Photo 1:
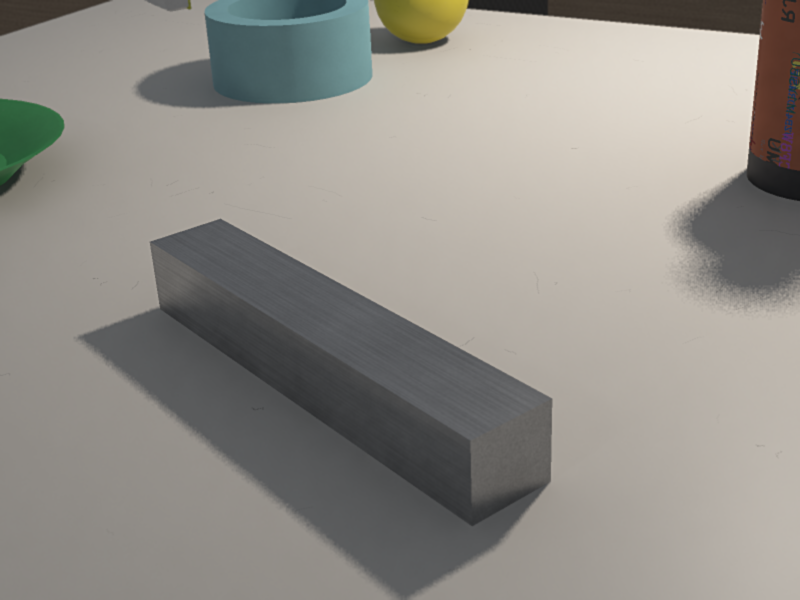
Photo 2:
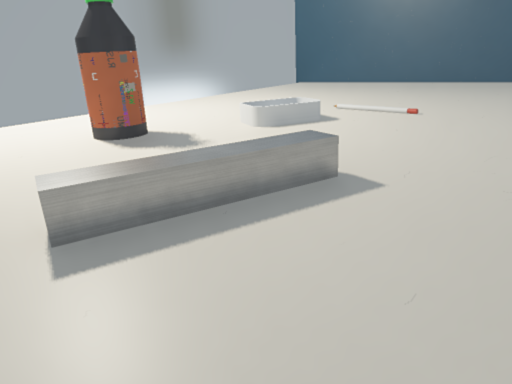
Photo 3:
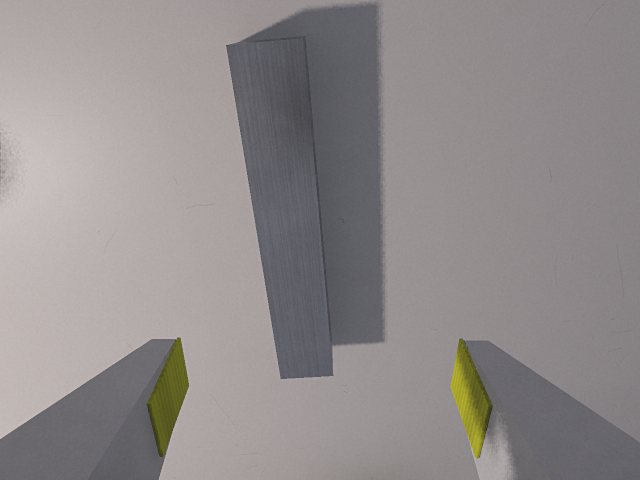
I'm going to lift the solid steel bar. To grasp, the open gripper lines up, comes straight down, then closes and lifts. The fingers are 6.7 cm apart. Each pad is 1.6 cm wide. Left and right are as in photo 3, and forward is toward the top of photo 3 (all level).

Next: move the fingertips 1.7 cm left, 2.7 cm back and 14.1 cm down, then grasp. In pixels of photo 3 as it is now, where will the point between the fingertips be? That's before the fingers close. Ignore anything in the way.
[290, 223]

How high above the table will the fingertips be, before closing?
0.8 cm

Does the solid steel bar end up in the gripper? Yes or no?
Yes
